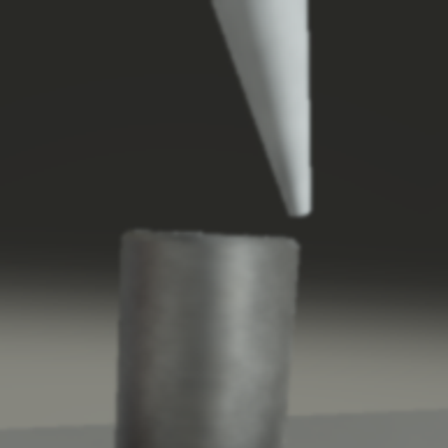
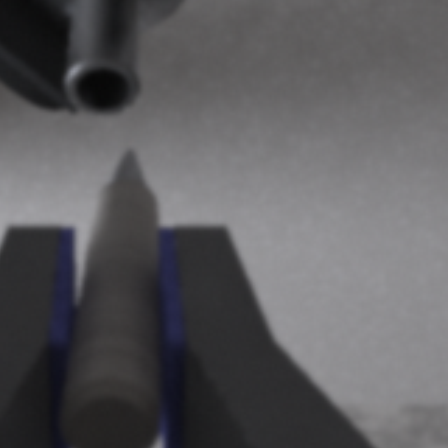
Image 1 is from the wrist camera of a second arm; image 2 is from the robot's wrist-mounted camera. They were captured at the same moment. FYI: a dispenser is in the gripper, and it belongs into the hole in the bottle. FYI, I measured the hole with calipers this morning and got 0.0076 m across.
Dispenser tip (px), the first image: (299, 212)
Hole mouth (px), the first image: (210, 234)
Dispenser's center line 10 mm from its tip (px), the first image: (270, 50)
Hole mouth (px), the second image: (102, 89)
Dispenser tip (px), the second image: (130, 153)
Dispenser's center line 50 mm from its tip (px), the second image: (113, 384)
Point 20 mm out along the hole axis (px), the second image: (98, 199)
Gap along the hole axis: 0.2 cm
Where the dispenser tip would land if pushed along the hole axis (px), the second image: (130, 145)
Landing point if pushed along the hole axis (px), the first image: (297, 237)
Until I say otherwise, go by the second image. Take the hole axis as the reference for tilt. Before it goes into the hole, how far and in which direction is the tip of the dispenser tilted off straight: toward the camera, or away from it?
22° away from the camera
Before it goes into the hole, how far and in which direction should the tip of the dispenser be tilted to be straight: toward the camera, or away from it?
22° toward the camera
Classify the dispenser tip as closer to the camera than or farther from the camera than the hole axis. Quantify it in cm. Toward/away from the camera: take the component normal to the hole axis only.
Farther, 1.0 cm
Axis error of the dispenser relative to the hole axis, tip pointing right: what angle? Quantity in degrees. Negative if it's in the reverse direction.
+2
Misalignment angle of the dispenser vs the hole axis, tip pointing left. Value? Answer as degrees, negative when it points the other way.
-2
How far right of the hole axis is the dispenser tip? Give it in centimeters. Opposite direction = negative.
+0.4
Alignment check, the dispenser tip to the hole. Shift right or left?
Left
